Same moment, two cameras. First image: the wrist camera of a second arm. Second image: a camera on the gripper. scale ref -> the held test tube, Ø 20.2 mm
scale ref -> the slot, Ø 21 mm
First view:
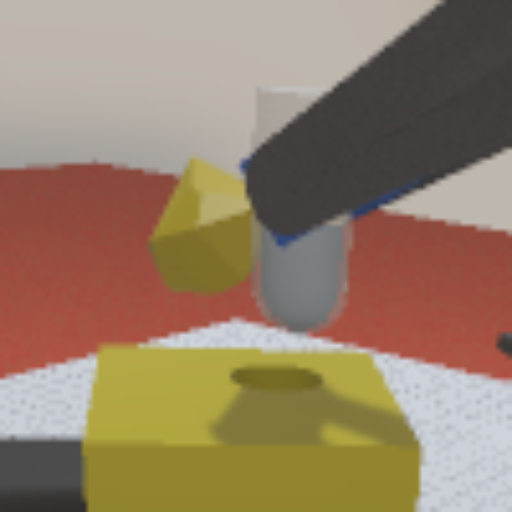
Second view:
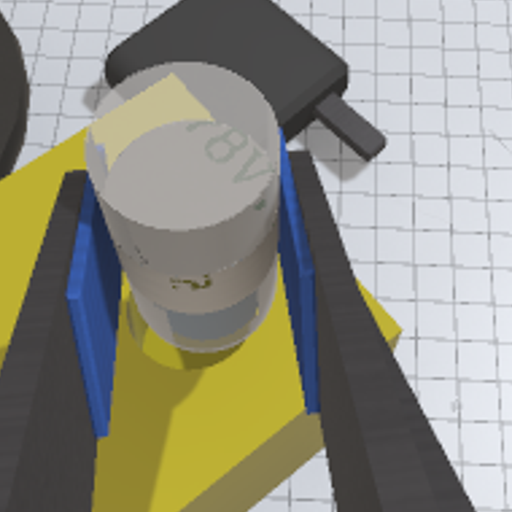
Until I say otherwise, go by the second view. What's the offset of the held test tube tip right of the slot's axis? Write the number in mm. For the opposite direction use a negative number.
2.7
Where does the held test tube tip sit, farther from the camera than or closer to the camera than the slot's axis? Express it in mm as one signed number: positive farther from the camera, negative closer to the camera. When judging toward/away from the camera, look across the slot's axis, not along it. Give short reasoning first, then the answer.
The second view: bottom at (209, 303), slot at (191, 306)
The first view: bottom at (299, 332), slot at (276, 377)
Let g be the gap along the axis, d the offset away from the second view's camera, and s the offset to the right in the second view
s ≈ 2.7 mm
In the second view it looks -0.2 mm out along the axis: 0.35 g + 0.94 d - 0.02 s = -0.2
In the first view it looks 9.9 mm out along the axis: 0.96 g + 0.1 d + 0.25 s = 9.9
Solving: g = 10.0 mm, d = -3.9 mm
Answer: -3.9
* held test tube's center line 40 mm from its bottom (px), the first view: (304, 134)
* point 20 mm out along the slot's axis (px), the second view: (181, 257)
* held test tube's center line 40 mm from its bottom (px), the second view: (188, 178)
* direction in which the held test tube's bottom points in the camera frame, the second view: [-0.02, 0.47, 0.88]
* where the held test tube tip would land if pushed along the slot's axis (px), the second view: (212, 325)
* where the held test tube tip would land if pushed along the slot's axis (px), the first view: (297, 377)
